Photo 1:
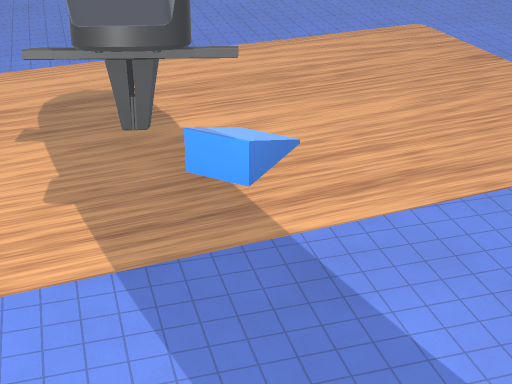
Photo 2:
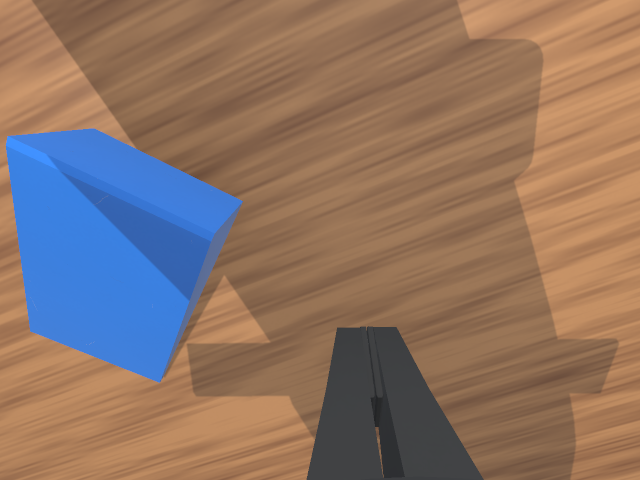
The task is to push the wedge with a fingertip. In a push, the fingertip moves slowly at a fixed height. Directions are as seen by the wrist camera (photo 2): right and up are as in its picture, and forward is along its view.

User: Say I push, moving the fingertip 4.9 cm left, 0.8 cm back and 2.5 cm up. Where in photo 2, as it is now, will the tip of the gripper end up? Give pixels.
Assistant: (181, 254)

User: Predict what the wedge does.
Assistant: It slides, and turns counterclockwise by about 15° (seen from above).

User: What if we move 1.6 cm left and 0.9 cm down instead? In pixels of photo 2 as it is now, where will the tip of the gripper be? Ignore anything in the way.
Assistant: (309, 373)
